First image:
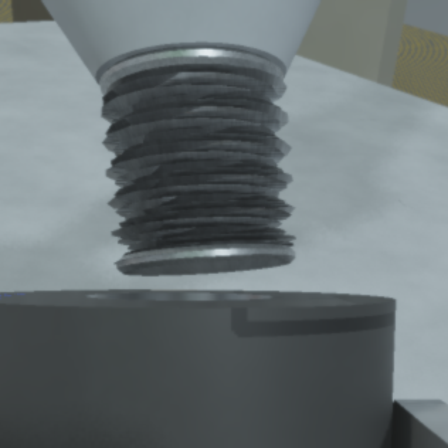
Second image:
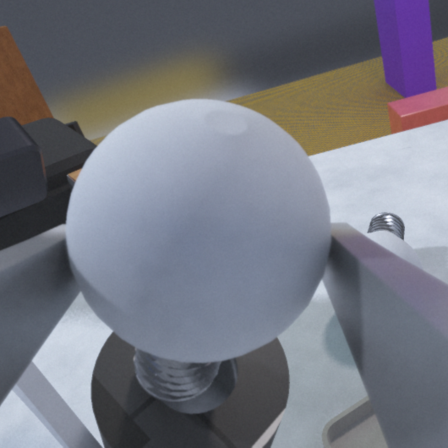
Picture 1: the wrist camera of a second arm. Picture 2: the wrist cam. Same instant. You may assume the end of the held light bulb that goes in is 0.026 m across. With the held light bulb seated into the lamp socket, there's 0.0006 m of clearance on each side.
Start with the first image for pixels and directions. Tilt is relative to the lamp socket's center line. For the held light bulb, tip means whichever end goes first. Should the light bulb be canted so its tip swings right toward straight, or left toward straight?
Left

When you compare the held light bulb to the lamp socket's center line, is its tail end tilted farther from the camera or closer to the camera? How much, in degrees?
farther, 4°

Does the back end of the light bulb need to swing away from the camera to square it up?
No

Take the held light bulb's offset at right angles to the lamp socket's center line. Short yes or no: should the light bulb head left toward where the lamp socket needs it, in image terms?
Yes

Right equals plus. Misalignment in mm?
3.8 mm

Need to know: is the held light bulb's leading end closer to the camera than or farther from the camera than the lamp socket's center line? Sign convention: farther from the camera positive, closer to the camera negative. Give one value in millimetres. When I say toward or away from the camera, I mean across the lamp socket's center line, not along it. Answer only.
-4.4

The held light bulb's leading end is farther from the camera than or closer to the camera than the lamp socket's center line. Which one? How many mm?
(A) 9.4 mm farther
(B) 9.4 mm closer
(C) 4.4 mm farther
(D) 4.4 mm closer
D

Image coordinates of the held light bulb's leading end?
(207, 268)

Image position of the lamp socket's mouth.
(181, 296)

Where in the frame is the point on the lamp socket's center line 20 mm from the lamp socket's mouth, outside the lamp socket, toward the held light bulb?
(179, 154)

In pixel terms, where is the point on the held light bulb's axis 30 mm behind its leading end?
(190, 47)

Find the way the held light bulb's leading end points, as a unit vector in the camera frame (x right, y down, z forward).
[0.07, 0.99, 0.09]

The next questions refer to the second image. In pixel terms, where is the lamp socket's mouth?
(195, 370)

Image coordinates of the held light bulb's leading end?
(176, 363)

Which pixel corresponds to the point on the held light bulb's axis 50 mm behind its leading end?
(198, 256)

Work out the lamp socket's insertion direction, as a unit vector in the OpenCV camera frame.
[-0.13, 0.72, 0.68]

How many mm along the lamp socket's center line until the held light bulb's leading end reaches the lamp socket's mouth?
4.0 mm

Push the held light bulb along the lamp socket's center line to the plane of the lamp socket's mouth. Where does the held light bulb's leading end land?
(176, 370)

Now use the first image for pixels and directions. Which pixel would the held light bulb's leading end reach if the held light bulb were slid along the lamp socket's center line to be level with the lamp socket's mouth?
(207, 297)

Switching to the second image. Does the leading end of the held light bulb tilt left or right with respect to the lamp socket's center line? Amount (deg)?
left, 6°

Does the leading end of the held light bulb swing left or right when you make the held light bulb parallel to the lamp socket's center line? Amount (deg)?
right, 6°
